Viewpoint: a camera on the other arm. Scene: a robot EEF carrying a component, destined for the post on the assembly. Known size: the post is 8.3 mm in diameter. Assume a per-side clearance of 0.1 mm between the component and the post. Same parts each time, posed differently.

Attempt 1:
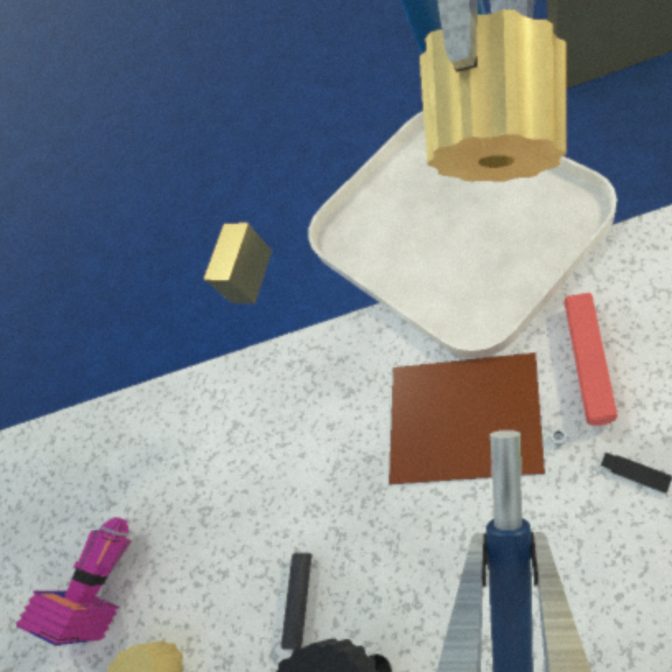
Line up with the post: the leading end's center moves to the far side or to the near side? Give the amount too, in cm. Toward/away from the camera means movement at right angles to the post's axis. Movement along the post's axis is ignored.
0.0 cm
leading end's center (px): x=496, y=161
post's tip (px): x=505, y=434

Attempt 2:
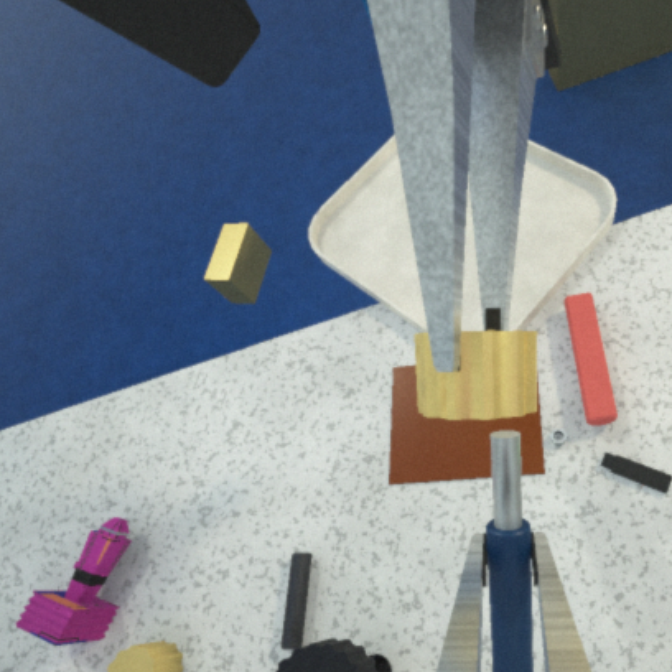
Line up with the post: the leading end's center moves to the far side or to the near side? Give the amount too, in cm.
near side, 0.2 cm
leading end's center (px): x=477, y=410
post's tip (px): x=505, y=434

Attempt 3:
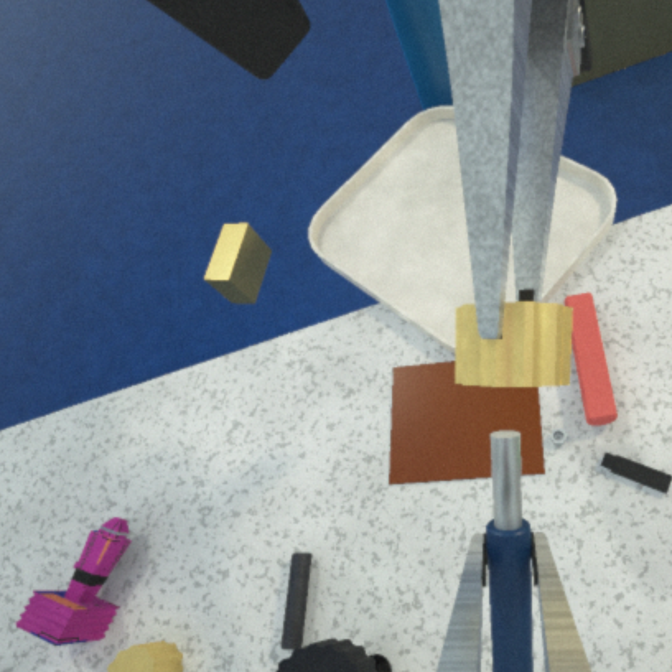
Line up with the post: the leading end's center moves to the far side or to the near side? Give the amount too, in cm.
near side, 0.9 cm
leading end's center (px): x=512, y=383
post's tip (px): x=505, y=434

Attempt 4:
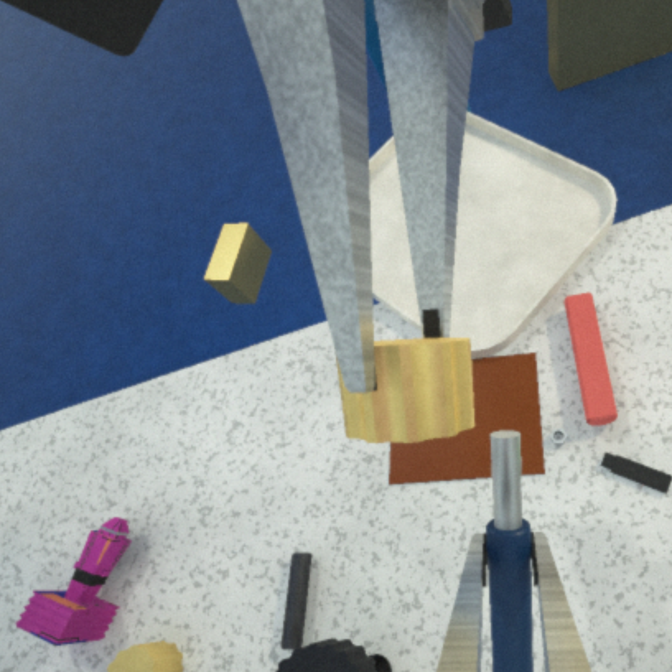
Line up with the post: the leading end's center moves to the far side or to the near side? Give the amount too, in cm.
far side, 0.7 cm
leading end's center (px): x=411, y=426
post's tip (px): x=505, y=434

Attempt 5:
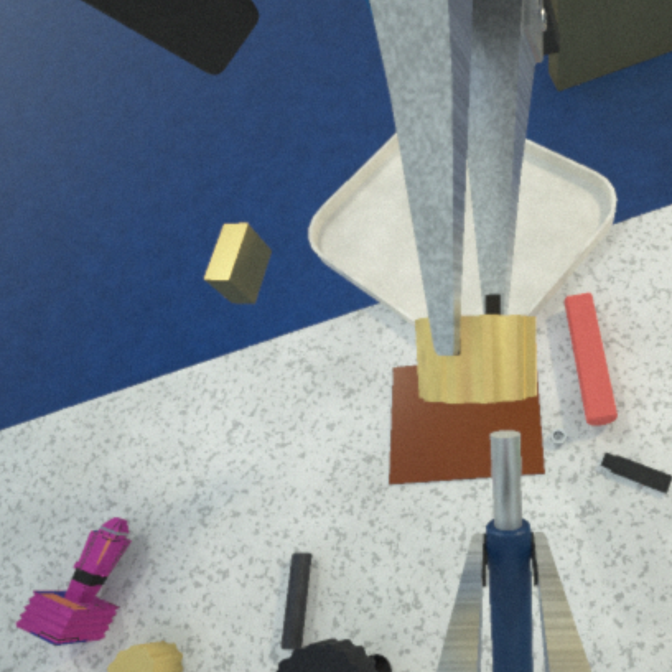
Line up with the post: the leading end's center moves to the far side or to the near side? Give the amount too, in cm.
near side, 0.5 cm
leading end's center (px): x=478, y=395
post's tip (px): x=505, y=434

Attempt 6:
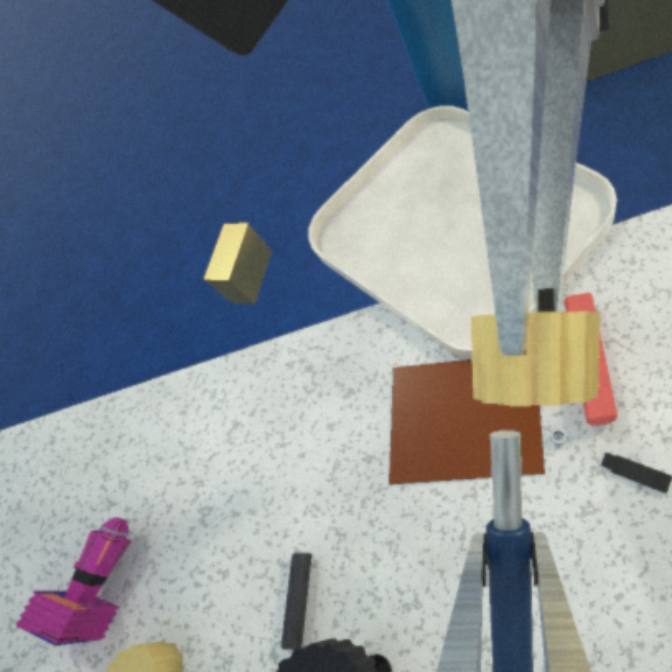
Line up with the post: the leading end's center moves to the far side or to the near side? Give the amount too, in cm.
far side, 0.1 cm
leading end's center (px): x=534, y=396
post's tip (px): x=505, y=434

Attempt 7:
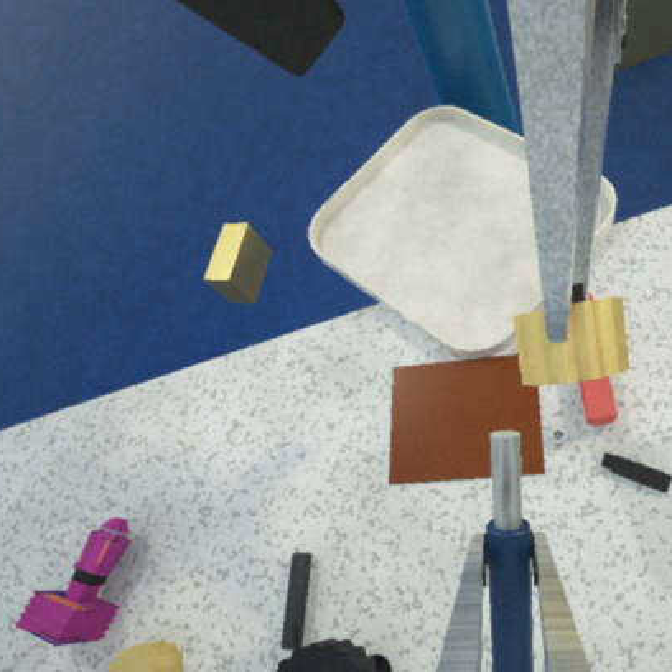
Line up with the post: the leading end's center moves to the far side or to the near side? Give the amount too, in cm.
near side, 2.2 cm
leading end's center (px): x=574, y=376
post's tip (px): x=505, y=434

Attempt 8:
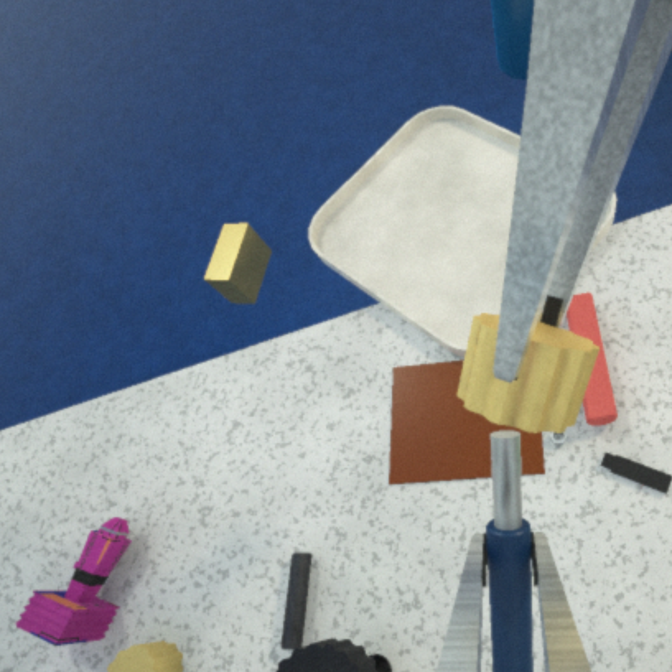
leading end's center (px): x=516, y=406
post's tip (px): x=505, y=434
